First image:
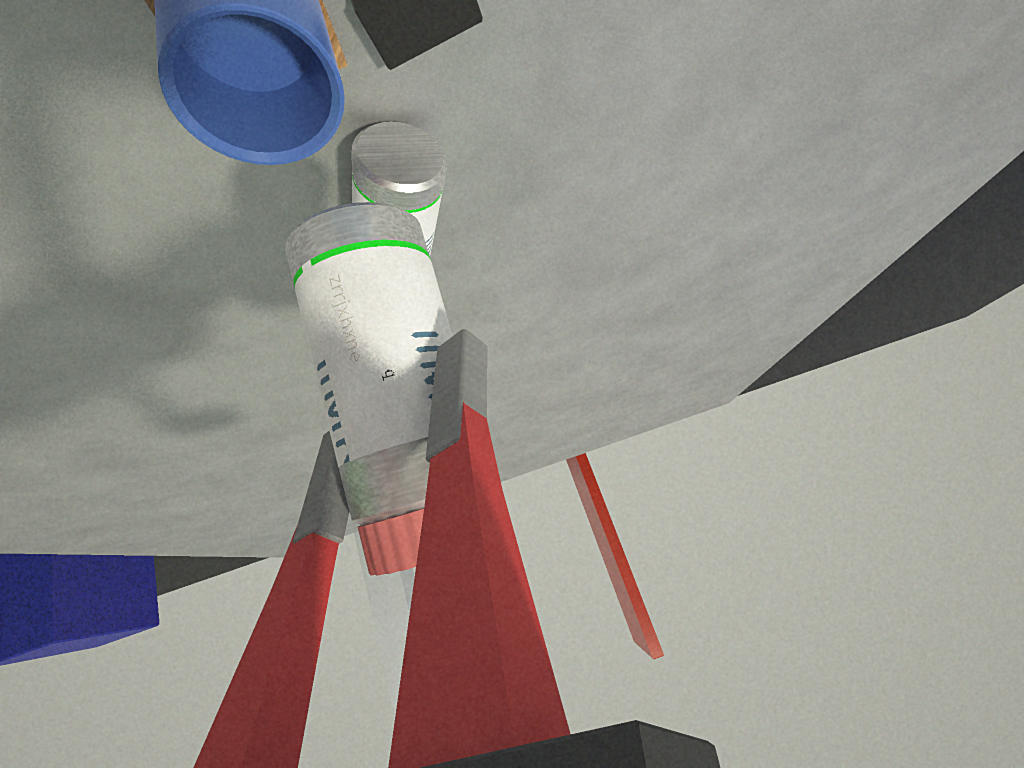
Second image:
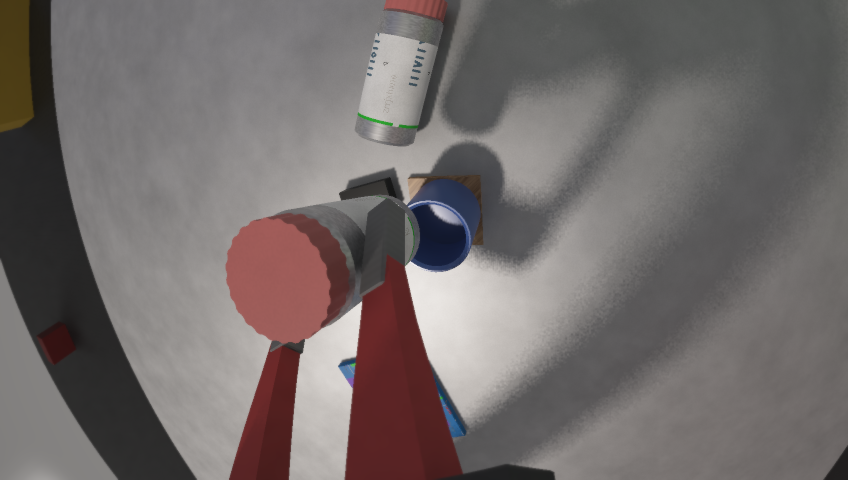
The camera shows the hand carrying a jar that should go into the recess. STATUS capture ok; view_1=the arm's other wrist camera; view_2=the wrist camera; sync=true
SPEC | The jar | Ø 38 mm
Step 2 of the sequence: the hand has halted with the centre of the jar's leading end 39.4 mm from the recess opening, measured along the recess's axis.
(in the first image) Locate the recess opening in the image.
[258, 96]
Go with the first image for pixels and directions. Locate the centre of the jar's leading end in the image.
[354, 235]
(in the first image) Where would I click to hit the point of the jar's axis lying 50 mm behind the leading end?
[398, 401]
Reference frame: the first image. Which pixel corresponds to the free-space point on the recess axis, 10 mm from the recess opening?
[262, 119]
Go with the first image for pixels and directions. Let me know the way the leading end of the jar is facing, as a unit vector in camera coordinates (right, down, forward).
[-0.28, -0.95, 0.14]
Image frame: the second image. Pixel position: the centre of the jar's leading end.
[382, 233]
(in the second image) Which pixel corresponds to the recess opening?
[431, 237]
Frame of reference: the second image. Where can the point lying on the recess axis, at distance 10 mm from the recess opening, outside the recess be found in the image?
[427, 245]
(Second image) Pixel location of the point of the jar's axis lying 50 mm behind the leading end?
[337, 254]
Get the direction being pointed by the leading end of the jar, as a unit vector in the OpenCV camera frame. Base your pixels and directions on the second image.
[0.24, -0.16, 0.96]
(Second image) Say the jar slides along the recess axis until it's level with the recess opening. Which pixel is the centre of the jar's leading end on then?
[406, 204]
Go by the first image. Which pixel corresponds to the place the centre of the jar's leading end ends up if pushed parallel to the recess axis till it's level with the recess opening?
[331, 143]
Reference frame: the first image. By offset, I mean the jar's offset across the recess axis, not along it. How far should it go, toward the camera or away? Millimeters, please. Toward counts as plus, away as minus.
+16.5 mm
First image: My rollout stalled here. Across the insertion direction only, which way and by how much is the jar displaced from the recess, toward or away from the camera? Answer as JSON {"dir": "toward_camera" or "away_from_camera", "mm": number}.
{"dir": "away_from_camera", "mm": 16.5}
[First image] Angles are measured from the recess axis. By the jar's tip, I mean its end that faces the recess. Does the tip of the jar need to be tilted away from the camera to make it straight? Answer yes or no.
yes
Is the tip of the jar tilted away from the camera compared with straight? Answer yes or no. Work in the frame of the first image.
no
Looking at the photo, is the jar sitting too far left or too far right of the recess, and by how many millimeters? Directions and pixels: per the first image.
Too far right, 17.4 mm
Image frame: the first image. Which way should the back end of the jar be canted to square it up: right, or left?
It should be canted left.
